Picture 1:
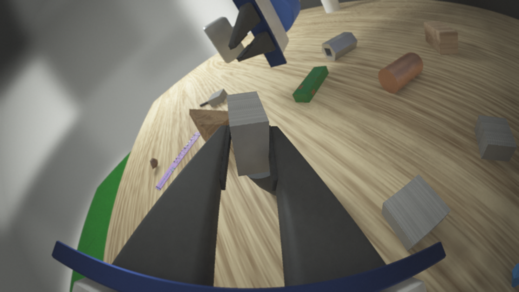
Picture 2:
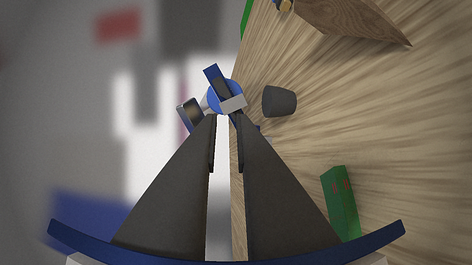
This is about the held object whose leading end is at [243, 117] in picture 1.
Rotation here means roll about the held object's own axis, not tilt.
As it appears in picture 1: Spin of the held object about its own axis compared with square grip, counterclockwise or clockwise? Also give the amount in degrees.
Counterclockwise, 5 degrees
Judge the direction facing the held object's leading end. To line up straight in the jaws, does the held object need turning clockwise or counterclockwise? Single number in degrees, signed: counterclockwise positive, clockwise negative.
+5
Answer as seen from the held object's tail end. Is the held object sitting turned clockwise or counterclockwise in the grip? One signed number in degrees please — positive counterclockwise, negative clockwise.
+5
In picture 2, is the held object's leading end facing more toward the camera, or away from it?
Toward
